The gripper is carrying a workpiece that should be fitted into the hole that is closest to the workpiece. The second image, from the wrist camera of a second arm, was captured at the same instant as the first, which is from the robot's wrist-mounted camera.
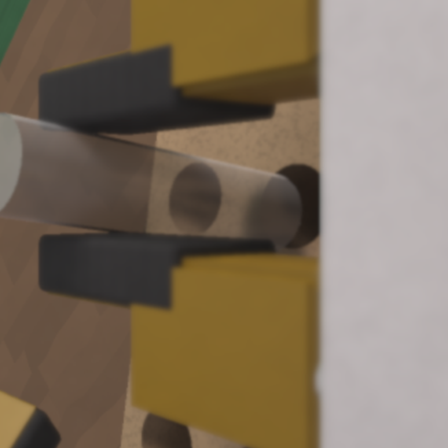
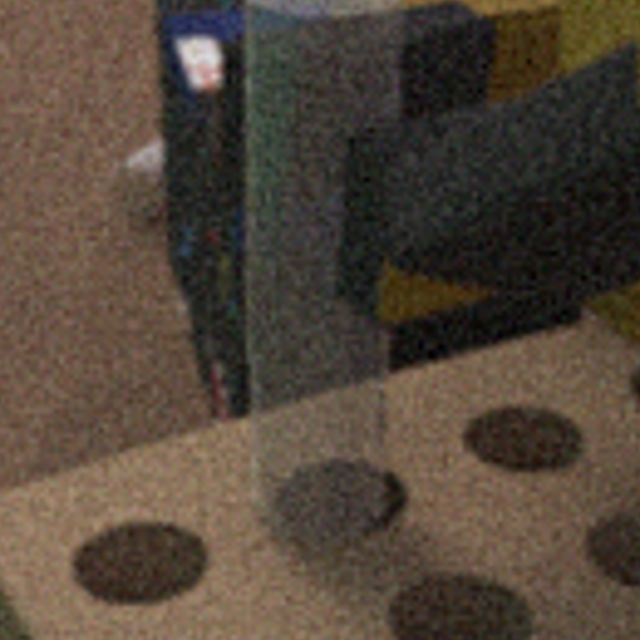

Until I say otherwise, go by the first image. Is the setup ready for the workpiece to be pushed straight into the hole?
No. Shift the workpiece 1.9 mm toward the top of the picture and 4.0 mm toward the viewer. Then slide it straight in.
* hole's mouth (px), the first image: (293, 206)
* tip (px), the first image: (271, 213)
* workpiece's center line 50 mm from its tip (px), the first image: (26, 169)
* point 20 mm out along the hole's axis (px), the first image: (206, 192)
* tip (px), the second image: (316, 511)
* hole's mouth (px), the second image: (343, 495)
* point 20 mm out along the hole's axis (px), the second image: (344, 331)
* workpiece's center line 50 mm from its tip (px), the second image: (323, 49)
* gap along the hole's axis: 0.4 mm
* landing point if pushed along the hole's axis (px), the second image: (316, 514)
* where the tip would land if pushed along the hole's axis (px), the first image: (273, 214)
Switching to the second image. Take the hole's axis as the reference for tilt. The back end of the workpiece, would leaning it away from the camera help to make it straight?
No
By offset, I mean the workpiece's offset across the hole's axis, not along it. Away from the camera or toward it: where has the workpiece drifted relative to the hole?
Toward it
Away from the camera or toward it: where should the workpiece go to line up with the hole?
Away from it
